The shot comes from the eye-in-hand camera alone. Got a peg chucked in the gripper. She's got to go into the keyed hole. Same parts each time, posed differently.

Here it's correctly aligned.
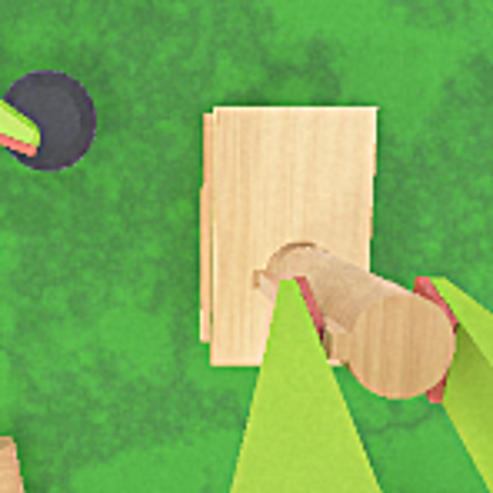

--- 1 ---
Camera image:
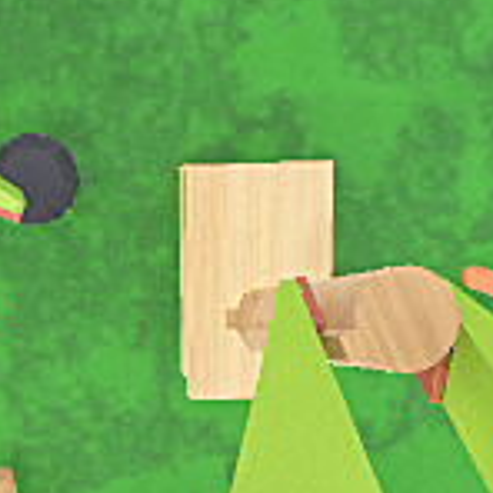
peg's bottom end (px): (286, 322)
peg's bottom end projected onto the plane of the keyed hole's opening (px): (268, 305)

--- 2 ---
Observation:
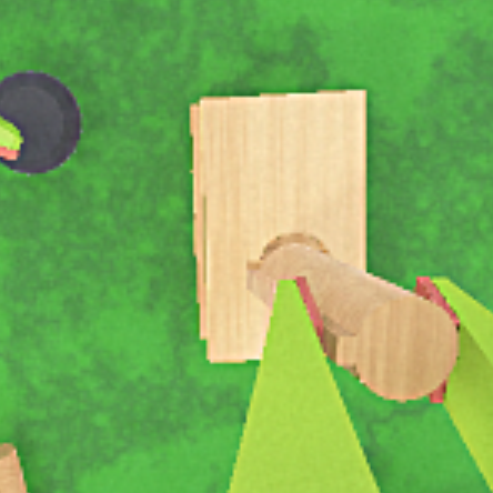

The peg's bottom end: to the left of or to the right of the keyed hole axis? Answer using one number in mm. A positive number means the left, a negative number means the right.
2
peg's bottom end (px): (292, 278)
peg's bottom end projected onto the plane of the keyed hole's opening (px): (289, 276)

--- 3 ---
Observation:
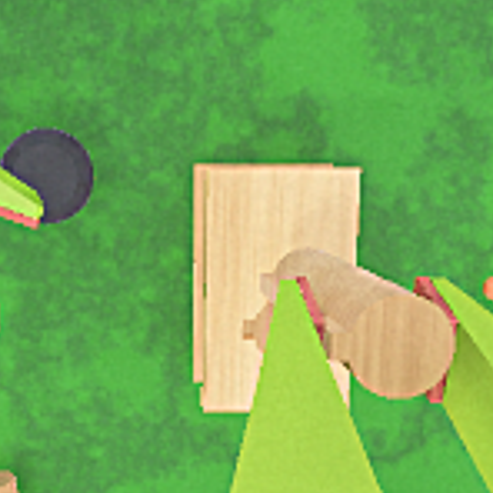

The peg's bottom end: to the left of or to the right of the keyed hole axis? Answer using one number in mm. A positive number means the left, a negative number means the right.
-1
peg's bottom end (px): (306, 282)
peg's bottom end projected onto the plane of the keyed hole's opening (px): (292, 271)

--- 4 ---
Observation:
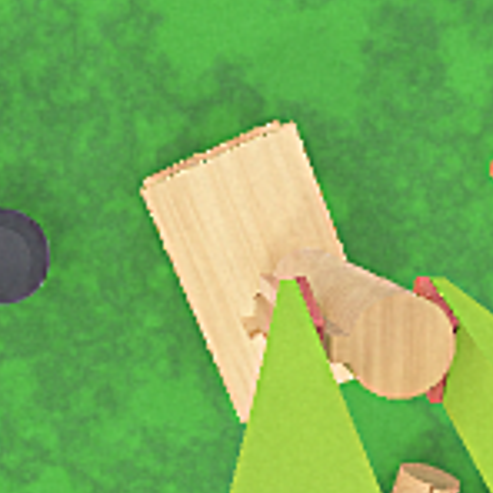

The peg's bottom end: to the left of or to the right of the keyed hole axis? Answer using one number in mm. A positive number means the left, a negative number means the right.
-4
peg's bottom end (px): (306, 282)
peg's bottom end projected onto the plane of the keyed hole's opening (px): (305, 280)

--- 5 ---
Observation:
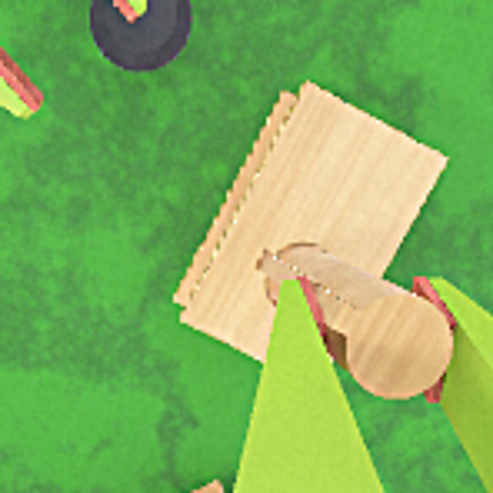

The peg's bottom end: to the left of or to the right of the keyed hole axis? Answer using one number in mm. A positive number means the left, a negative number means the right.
0
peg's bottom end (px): (304, 282)
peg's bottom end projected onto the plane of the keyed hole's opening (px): (301, 279)

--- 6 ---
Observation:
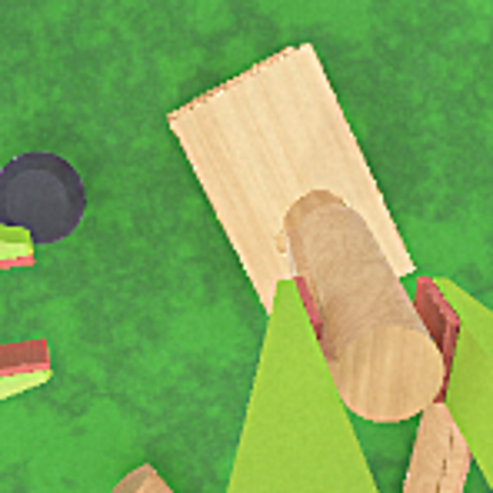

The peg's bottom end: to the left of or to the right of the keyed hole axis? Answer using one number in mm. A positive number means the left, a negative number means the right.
0
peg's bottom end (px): (332, 238)
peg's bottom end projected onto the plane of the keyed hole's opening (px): (318, 225)

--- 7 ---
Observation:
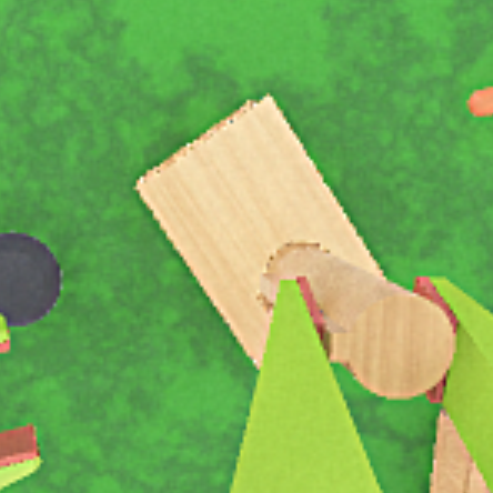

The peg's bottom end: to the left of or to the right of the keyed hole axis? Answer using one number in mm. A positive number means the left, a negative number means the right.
0
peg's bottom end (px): (306, 282)
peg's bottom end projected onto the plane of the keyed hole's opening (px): (300, 276)
